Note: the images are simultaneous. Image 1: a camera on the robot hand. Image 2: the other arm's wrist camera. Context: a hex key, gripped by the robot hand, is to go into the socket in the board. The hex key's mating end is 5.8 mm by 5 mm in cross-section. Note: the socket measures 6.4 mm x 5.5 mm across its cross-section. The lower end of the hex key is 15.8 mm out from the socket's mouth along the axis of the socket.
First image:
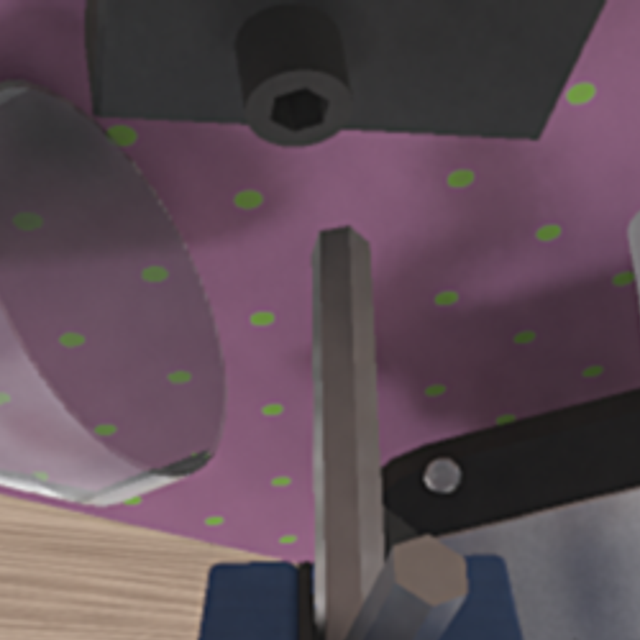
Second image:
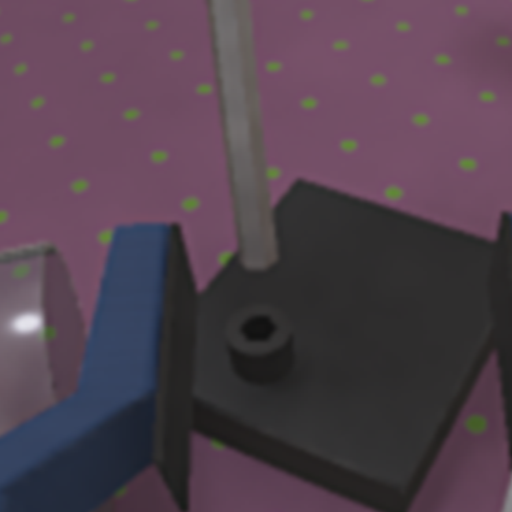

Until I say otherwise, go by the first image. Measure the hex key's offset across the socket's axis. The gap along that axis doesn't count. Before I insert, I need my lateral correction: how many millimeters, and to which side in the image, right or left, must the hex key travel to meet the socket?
1.7 mm, left
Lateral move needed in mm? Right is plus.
-1.7 mm
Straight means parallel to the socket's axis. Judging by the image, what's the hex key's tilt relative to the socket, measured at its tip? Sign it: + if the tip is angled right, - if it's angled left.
5.8°
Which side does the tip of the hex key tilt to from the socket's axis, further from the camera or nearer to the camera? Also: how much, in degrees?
Further, 15.0°
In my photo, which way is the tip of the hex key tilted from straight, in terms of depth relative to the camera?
Away from the camera
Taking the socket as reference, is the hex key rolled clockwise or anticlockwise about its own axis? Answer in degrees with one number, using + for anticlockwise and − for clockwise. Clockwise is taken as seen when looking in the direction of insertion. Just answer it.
-5.7
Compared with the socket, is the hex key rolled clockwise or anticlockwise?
Clockwise
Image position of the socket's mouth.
[299, 110]
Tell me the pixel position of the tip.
[340, 246]
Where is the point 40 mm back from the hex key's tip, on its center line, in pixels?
[350, 585]
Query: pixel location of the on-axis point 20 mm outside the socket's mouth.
[329, 284]
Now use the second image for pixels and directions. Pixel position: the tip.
[259, 262]
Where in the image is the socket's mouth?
[258, 328]
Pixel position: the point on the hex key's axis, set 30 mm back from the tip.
[235, 70]
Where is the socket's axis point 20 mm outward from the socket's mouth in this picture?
[246, 239]
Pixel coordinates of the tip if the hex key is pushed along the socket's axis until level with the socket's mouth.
[267, 331]
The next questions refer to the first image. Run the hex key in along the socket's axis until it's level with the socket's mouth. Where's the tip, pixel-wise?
[317, 110]
